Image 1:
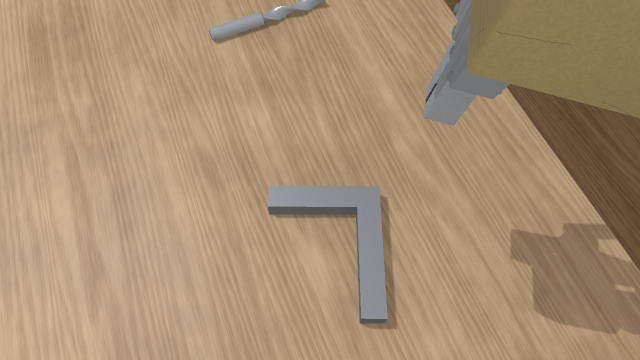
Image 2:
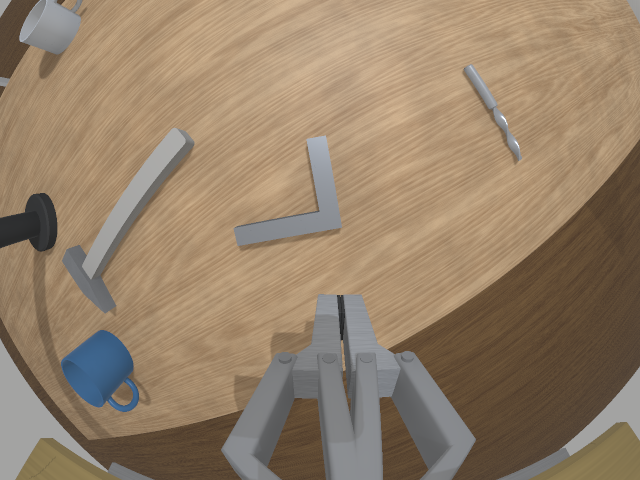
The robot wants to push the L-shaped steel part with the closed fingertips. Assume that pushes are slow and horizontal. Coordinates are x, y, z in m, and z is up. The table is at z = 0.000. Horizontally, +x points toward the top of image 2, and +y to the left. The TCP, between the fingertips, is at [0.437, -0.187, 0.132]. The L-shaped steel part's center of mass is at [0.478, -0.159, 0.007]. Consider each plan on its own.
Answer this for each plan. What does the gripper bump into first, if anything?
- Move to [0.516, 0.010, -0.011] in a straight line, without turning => The hammer
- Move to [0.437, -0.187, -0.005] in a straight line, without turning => The table
